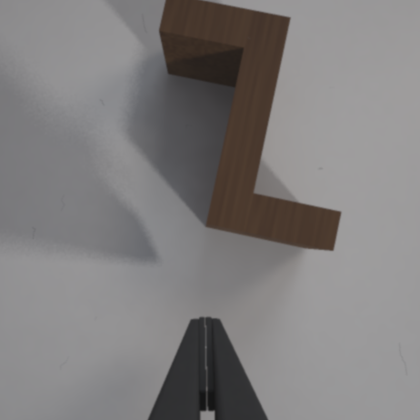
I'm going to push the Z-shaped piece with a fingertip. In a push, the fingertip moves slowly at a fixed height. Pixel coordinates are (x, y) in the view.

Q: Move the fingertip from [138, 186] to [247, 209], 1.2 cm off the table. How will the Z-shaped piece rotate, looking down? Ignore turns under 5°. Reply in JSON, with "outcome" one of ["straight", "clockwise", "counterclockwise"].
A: {"outcome": "counterclockwise"}
